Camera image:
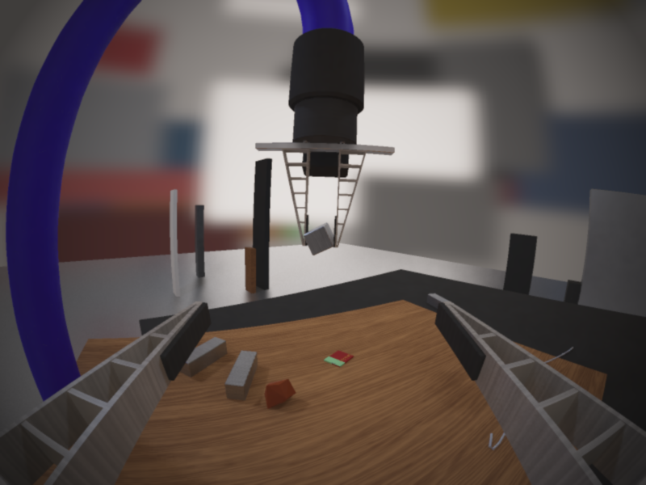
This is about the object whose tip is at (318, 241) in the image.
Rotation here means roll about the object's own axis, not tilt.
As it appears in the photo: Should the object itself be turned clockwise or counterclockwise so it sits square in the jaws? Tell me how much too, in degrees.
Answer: clockwise, 27°
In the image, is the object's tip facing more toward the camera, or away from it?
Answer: toward
